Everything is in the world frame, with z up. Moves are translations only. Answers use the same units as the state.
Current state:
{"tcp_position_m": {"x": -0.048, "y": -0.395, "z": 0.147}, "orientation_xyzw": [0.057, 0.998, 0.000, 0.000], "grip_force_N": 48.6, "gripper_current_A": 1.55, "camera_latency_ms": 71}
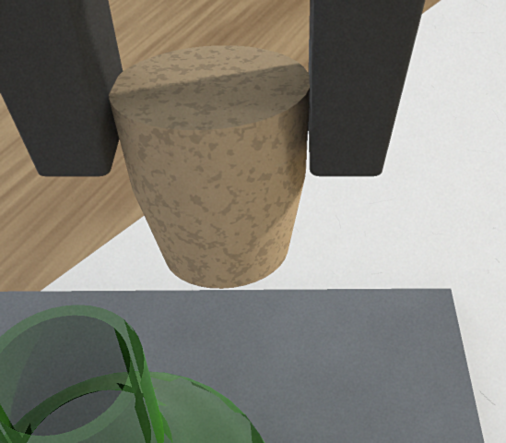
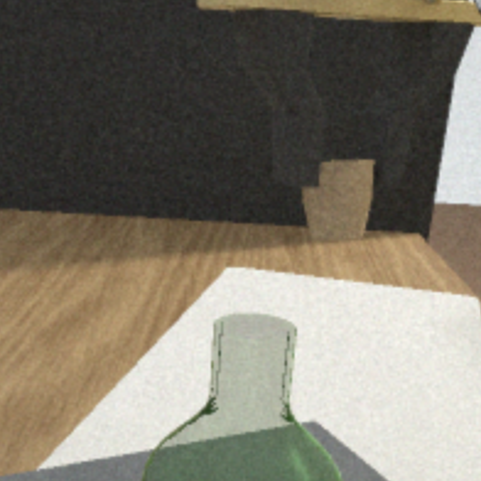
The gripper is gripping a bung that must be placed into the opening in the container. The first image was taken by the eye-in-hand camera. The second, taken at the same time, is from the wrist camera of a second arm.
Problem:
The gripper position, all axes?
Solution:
{"x": -0.048, "y": -0.395, "z": 0.147}

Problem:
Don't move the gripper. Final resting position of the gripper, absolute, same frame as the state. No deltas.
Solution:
{"x": -0.048, "y": -0.395, "z": 0.147}

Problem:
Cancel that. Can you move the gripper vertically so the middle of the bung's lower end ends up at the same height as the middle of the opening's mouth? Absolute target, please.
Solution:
{"x": -0.048, "y": -0.395, "z": 0.121}
